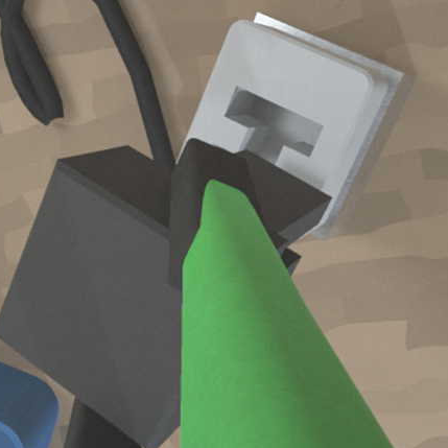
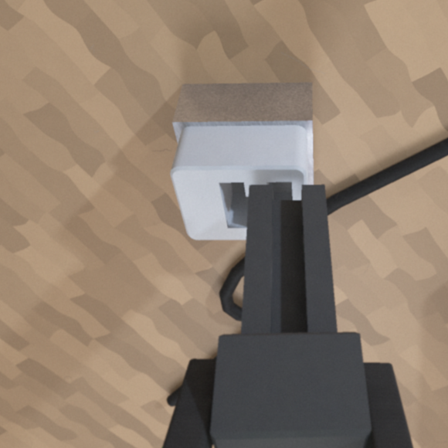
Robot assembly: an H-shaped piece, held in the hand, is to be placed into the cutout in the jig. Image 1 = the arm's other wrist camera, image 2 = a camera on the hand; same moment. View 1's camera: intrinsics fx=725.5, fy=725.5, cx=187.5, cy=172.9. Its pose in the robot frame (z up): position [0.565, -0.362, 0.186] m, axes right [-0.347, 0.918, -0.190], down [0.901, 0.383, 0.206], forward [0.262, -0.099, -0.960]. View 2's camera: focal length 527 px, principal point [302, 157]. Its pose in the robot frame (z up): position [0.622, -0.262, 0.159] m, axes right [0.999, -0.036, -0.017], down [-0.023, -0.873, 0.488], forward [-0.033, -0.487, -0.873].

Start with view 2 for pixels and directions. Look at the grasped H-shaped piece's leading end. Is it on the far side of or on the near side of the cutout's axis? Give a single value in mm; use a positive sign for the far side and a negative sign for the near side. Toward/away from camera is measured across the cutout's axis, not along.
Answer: -12.1
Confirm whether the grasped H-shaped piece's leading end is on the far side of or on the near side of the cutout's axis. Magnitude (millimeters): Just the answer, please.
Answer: Near side, 12.1 mm
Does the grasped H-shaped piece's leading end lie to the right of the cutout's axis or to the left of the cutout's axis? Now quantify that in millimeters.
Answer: Right, 9.5 mm
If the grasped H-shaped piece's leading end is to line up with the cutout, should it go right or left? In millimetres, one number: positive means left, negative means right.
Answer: 9.5
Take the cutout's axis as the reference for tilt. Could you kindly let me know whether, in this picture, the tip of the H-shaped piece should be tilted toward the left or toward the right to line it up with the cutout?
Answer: The tip should be tilted toward the right.
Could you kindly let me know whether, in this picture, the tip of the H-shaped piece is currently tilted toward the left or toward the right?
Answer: The tip is tilted toward the left.
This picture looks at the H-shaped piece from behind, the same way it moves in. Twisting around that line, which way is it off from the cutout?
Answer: Clockwise.
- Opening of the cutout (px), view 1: [259, 150]
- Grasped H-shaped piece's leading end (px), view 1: [267, 215]
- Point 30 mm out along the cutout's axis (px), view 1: [213, 160]
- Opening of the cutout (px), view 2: [258, 206]
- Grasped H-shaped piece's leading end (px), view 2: [286, 209]
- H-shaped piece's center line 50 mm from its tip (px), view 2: [289, 362]
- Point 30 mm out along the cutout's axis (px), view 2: [251, 280]
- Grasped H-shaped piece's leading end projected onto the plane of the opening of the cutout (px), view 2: [287, 184]
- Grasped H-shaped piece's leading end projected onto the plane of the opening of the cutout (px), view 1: [281, 208]
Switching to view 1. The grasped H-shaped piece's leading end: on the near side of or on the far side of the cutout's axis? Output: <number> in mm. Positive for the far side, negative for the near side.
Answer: -0.4
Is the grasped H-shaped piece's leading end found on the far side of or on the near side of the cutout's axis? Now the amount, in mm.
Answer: Near side, 0.4 mm
